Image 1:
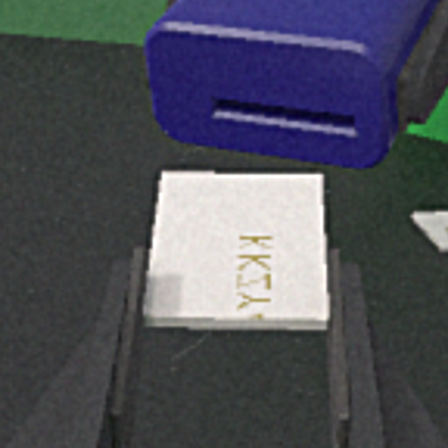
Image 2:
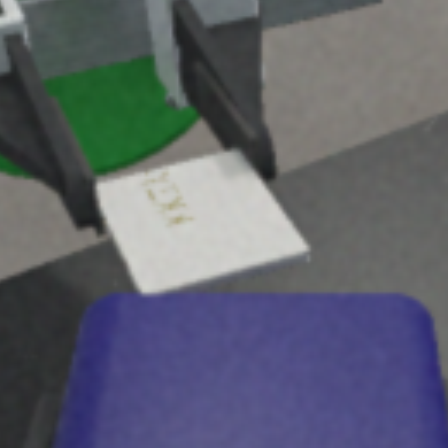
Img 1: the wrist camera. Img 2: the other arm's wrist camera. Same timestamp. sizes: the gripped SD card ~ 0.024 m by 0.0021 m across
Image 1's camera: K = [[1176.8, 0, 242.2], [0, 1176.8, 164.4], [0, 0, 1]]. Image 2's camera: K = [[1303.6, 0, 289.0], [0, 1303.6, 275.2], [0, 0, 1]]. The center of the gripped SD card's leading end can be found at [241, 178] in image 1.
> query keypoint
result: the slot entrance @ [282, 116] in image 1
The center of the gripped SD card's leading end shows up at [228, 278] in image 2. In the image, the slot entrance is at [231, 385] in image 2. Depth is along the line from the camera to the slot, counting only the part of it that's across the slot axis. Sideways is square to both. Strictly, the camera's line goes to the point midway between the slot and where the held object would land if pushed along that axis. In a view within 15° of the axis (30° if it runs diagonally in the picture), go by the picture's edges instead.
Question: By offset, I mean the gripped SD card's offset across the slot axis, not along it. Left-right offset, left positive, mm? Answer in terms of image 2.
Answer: 1.2 mm
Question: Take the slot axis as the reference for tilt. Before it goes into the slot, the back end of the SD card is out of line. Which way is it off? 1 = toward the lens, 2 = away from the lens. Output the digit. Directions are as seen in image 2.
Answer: 2
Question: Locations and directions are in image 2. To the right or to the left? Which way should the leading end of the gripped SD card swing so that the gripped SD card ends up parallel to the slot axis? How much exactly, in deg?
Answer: Left, 20°
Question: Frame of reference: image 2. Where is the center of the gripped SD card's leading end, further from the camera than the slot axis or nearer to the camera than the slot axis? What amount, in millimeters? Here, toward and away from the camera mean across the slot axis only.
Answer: Nearer, 1.6 mm
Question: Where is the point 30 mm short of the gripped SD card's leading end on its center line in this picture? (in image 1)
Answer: [235, 312]
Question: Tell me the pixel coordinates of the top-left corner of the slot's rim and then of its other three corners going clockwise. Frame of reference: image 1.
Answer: [214, 100], [352, 119], [353, 131], [215, 113]
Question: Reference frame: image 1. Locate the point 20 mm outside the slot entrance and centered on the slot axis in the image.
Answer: [238, 182]
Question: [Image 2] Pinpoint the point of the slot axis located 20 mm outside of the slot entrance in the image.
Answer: [236, 292]
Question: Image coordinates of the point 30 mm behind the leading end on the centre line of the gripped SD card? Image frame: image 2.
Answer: [169, 178]
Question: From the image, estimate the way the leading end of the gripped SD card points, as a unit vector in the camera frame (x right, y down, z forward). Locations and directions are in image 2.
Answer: [0.34, 0.52, -0.78]
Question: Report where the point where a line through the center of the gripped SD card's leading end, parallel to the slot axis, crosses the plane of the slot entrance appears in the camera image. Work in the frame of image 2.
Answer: [221, 374]
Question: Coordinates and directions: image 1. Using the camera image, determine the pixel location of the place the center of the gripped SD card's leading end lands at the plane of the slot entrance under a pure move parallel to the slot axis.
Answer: [288, 108]
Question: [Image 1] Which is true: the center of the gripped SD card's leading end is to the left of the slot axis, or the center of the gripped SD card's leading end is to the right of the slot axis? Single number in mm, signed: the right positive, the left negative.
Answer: 0.1
